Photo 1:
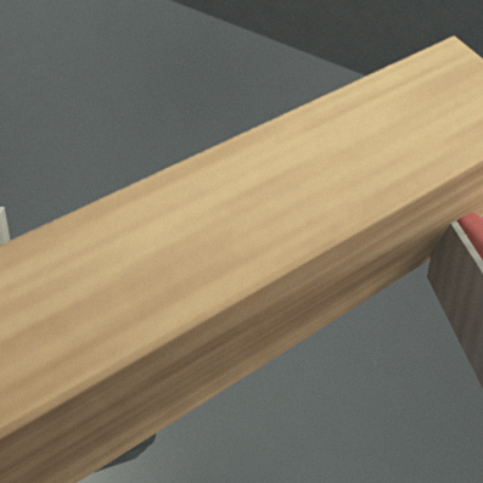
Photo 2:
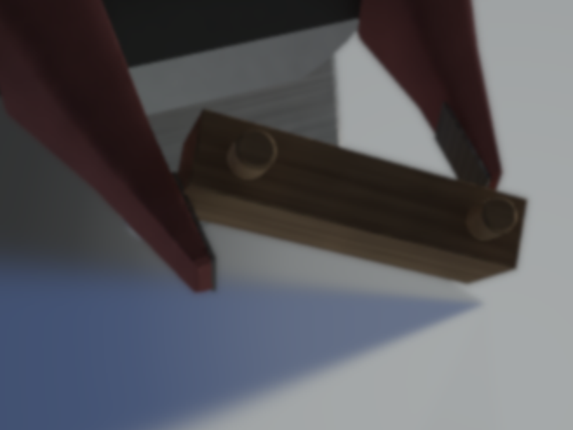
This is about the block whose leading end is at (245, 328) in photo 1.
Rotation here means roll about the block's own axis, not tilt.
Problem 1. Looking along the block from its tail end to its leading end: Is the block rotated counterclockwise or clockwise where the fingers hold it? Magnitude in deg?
Counterclockwise, 30 deg
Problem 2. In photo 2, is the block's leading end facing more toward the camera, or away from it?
Toward
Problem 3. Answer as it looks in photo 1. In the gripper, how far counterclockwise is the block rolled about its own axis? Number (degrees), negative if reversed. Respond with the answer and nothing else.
30
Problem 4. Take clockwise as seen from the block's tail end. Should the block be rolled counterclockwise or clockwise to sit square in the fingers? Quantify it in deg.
Clockwise, 30 deg
